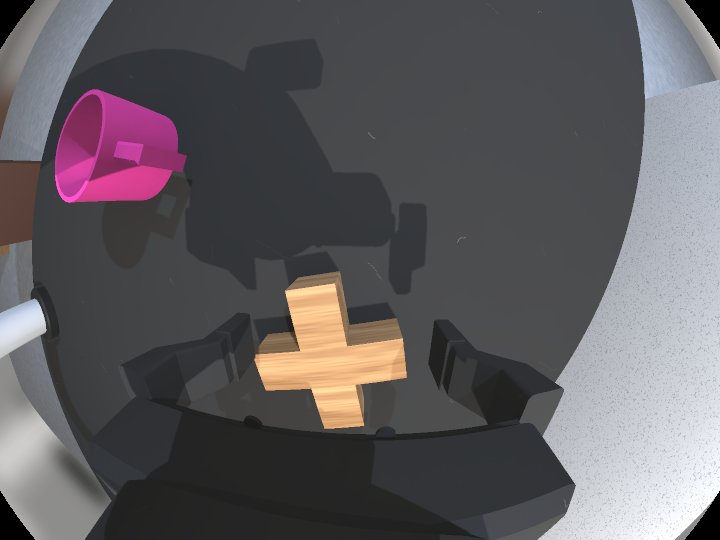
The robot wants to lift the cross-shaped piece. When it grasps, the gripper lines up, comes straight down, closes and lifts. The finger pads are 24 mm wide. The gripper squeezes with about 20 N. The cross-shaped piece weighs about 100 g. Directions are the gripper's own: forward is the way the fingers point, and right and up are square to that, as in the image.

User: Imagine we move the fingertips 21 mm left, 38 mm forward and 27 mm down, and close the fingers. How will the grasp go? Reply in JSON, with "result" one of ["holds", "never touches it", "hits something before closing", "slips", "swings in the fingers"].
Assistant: {"result": "hits something before closing"}

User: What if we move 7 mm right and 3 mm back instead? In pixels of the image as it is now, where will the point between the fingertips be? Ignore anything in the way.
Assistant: [354, 345]

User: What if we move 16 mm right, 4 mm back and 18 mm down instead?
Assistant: [369, 377]

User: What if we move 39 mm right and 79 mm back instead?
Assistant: [466, 472]

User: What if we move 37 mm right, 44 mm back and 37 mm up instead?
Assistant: [449, 304]

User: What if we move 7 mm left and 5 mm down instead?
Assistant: [326, 350]
